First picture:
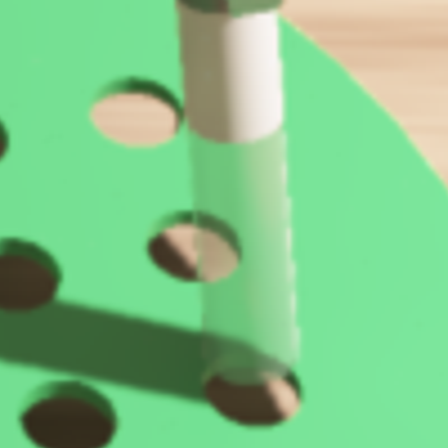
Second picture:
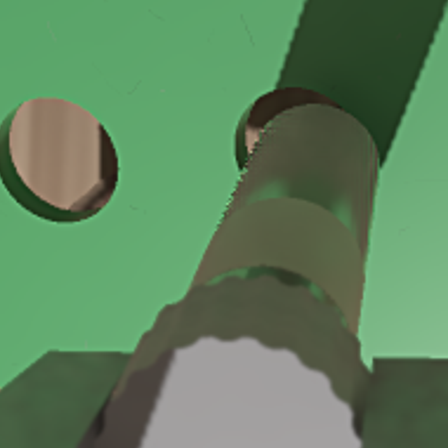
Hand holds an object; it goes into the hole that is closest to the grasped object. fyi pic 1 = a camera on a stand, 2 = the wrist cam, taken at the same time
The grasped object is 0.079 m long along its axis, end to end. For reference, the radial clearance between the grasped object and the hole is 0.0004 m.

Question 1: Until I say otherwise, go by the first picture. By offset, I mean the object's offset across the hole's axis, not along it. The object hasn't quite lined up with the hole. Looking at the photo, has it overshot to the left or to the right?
It has overshot to the left.
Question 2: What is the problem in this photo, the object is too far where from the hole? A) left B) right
A
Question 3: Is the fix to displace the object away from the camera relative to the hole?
No
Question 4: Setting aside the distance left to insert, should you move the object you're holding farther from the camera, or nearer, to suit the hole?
Nearer
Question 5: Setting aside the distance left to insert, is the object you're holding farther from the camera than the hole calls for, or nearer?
Farther
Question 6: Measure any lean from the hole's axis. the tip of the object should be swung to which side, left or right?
left
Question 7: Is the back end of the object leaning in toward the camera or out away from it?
away
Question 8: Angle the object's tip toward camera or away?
away
